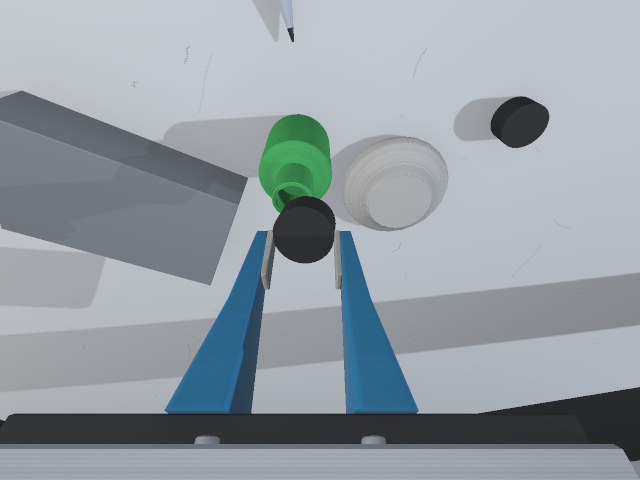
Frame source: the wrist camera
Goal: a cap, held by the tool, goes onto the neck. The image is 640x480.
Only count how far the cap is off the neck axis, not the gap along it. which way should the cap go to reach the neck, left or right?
left

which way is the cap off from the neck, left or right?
right

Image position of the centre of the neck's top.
(292, 201)

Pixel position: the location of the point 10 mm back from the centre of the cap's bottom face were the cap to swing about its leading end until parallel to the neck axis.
(307, 238)

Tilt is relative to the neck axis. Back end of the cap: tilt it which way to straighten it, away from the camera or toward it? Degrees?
Away from the camera, 14°

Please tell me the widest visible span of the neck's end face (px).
42 px

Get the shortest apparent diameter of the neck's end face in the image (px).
35 px

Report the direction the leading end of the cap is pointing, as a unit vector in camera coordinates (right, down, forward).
[0.09, -0.42, 0.90]

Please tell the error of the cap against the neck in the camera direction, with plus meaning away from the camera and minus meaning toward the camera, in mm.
+2.1 mm

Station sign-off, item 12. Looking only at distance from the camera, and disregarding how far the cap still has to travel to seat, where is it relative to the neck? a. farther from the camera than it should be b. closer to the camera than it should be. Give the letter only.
a

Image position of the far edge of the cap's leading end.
(304, 247)

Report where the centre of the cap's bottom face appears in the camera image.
(307, 222)

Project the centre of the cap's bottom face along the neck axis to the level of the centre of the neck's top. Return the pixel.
(308, 206)

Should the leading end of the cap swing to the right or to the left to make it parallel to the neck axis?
Left
